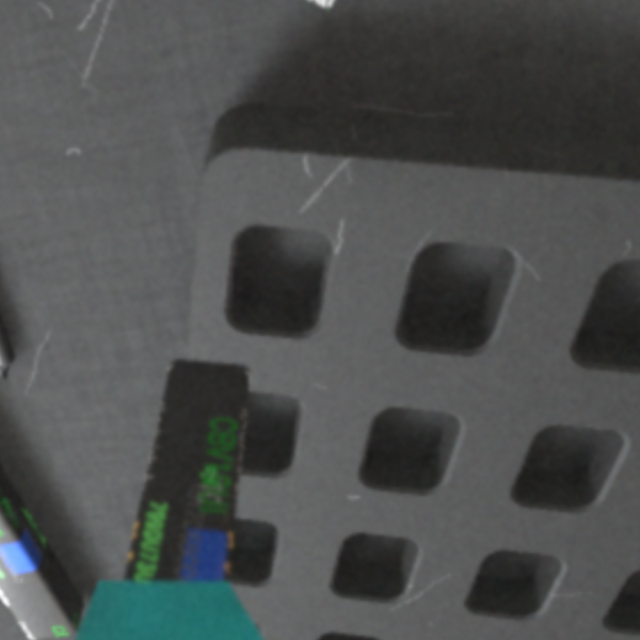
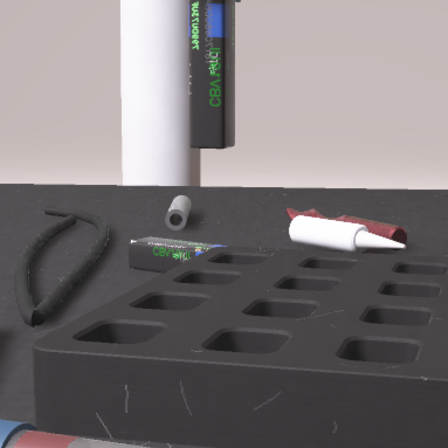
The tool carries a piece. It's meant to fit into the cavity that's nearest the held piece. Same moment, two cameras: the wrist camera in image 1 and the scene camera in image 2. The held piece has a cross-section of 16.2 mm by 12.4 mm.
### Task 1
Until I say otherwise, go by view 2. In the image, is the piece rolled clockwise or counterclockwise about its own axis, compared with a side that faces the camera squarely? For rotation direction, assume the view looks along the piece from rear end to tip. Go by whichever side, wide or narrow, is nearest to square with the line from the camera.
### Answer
Clockwise
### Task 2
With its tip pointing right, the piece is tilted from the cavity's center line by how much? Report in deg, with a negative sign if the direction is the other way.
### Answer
0
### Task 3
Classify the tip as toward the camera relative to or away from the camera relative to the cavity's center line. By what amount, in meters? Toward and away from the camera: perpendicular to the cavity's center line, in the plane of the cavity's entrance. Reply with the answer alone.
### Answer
Away, 0.0024 m
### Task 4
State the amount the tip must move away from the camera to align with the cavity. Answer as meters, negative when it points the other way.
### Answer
-0.0024
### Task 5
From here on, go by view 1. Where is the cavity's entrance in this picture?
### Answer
(279, 283)
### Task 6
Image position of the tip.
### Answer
(207, 403)
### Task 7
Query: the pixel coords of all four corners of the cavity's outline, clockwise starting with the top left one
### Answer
(238, 225), (336, 234), (316, 337), (227, 328)
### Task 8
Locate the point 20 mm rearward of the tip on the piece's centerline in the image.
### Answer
(194, 487)
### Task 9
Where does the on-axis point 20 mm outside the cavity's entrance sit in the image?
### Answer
(274, 342)
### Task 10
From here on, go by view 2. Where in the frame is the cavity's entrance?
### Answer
(239, 258)
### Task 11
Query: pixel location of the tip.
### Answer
(212, 147)
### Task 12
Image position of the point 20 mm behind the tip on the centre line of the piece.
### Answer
(212, 88)
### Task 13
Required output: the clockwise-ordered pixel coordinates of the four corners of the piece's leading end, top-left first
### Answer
(190, 147), (203, 145), (234, 146), (222, 149)
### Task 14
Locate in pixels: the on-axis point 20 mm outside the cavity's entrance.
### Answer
(239, 201)
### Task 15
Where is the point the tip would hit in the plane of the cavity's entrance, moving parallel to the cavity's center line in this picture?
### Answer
(212, 256)
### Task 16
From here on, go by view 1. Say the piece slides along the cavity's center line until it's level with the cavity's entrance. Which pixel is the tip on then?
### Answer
(226, 280)
